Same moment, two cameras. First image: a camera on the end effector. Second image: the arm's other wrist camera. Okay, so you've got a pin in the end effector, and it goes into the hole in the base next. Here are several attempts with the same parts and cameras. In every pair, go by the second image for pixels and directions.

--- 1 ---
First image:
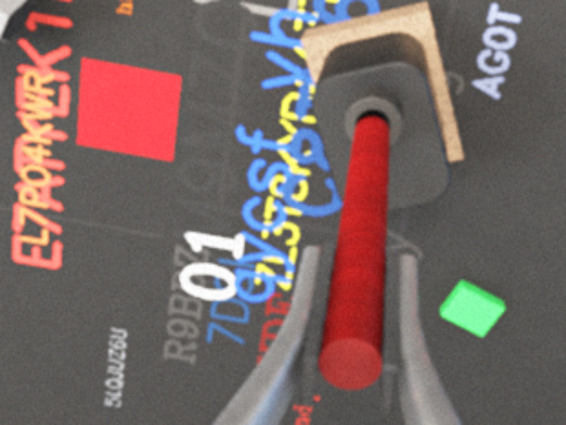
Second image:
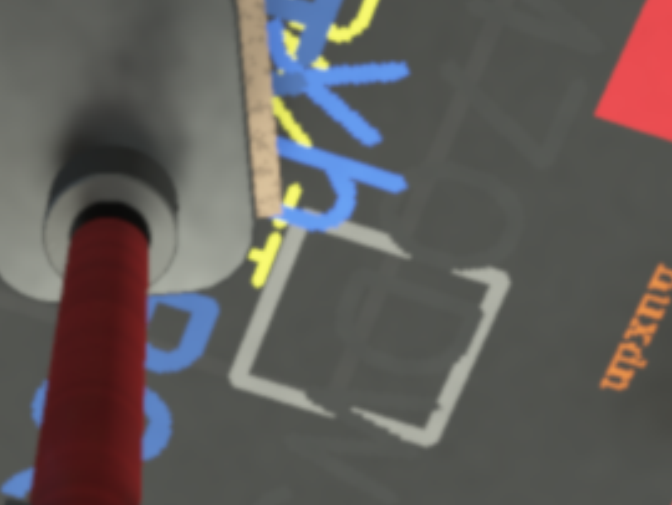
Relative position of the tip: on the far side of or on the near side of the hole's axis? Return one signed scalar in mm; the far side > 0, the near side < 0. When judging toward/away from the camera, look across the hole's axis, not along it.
0.0
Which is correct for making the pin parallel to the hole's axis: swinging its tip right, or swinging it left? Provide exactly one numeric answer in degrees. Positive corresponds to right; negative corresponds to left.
0
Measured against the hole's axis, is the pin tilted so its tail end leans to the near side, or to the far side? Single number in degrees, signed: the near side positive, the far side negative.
0
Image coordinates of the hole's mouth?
[110, 237]
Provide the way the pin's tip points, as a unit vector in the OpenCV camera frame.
[0.03, -0.27, 0.96]

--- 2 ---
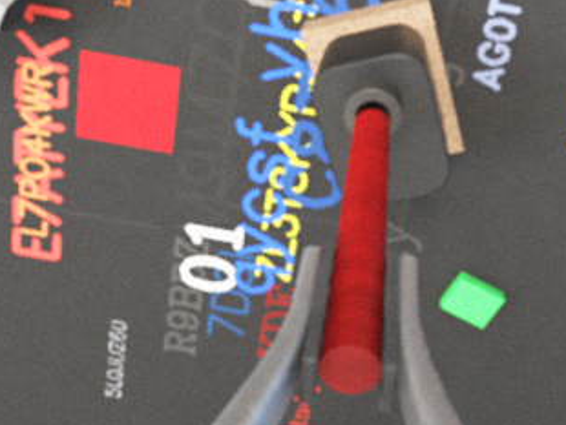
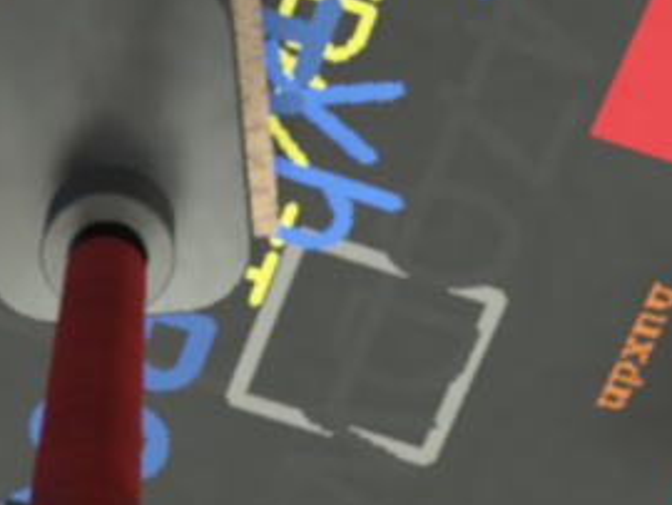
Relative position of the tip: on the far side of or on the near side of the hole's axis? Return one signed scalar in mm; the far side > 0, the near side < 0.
0.0
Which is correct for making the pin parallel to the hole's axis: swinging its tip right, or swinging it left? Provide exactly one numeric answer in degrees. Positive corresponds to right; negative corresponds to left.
0
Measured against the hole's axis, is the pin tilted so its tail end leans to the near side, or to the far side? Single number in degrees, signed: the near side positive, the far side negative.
2
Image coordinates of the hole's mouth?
[107, 257]
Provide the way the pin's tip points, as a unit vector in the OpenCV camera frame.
[0.02, -0.23, 0.97]

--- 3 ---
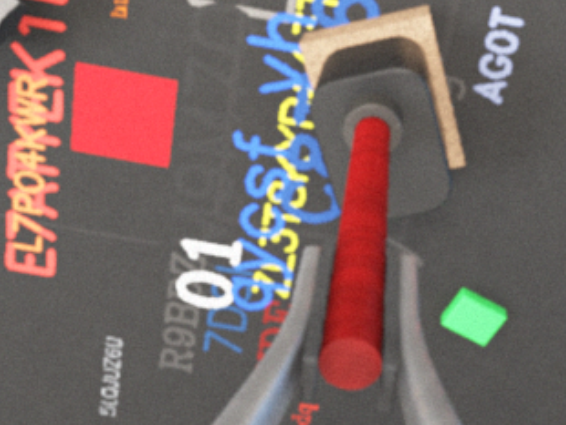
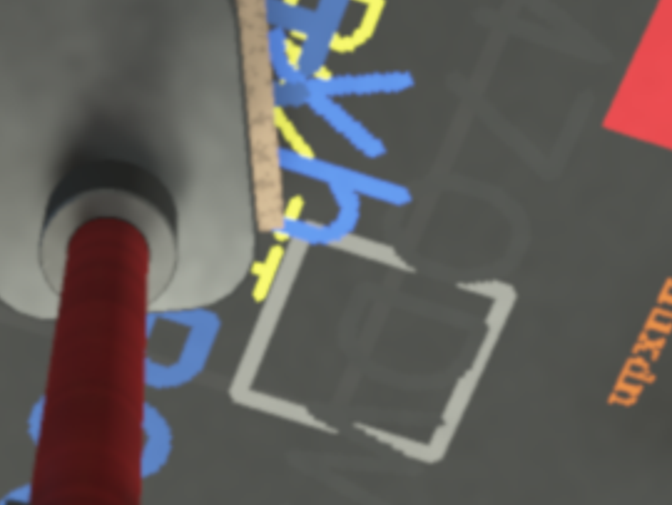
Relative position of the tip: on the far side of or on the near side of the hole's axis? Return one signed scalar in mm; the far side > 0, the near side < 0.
0.0
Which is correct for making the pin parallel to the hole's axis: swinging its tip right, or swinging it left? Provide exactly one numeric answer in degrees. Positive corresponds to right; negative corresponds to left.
0
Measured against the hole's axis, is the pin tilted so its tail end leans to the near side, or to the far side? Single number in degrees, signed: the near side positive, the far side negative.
0
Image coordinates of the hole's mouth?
[107, 255]
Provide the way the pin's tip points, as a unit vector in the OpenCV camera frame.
[0.03, -0.27, 0.96]

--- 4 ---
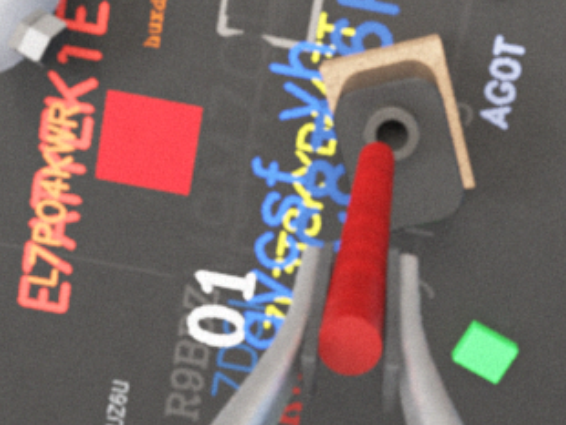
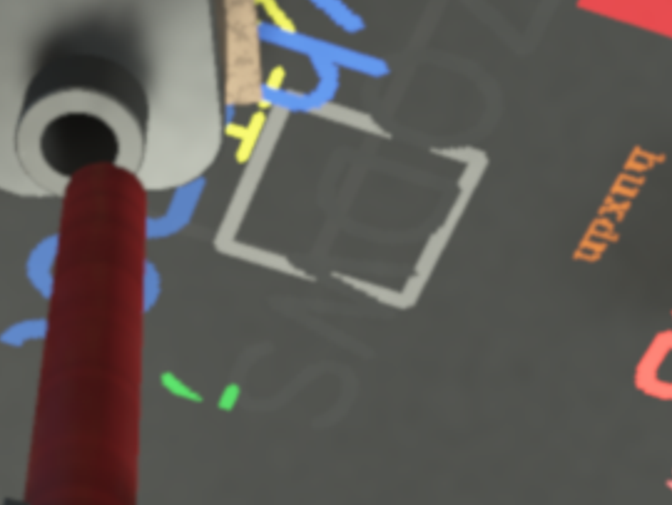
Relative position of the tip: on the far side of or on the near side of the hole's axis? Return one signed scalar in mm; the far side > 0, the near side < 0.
-2.5
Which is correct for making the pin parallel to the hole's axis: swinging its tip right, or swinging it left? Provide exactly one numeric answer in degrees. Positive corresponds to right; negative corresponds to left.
2
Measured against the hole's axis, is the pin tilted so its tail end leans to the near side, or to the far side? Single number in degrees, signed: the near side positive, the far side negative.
1
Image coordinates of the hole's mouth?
[79, 146]
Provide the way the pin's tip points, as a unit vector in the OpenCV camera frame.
[0.03, -0.41, 0.91]

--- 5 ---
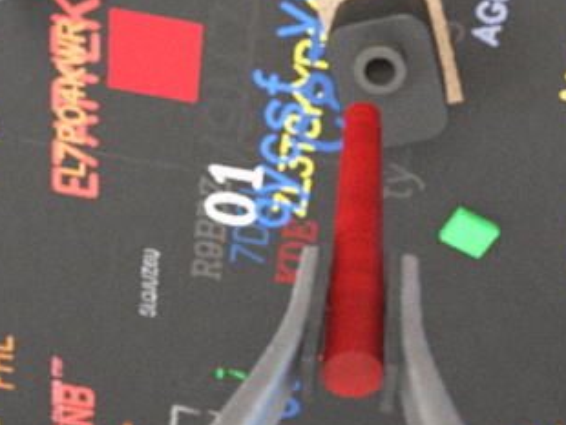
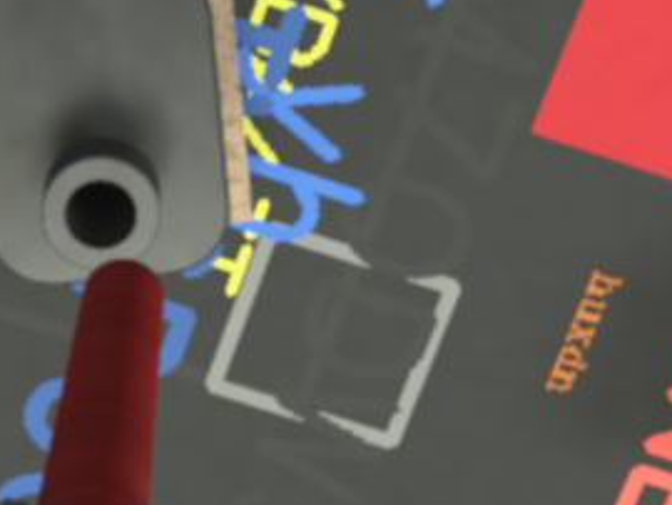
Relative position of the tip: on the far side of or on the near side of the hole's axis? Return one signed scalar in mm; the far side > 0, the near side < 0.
0.1
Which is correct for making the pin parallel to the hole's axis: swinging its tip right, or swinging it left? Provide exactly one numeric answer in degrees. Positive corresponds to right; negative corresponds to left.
-3
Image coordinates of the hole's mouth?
[100, 214]
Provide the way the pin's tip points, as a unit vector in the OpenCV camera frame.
[0.05, -0.18, 0.98]

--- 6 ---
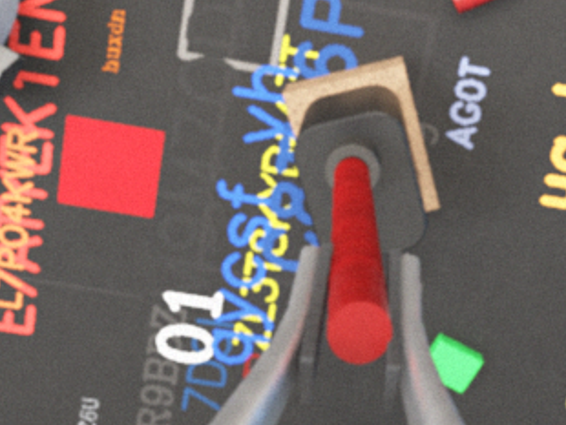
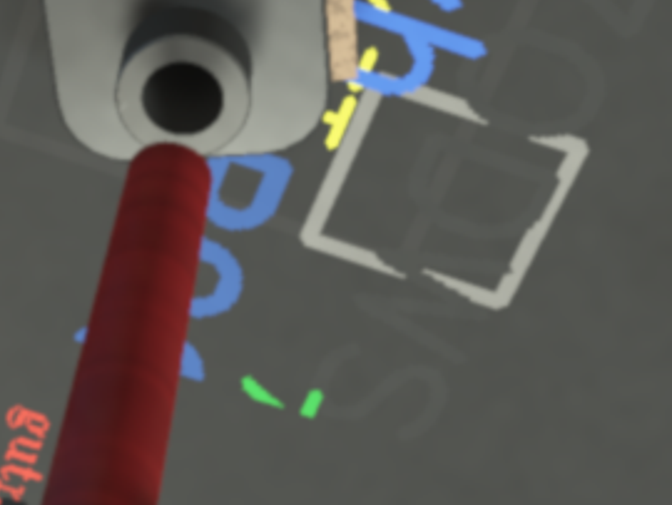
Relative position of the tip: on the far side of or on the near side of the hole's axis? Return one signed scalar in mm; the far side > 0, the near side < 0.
4.6
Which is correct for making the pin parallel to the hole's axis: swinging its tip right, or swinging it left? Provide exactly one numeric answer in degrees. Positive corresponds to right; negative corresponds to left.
-3
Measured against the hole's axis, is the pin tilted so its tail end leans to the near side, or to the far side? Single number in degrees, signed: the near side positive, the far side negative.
-7
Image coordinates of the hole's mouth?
[182, 98]
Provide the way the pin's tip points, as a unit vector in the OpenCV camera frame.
[0.15, -0.47, 0.87]
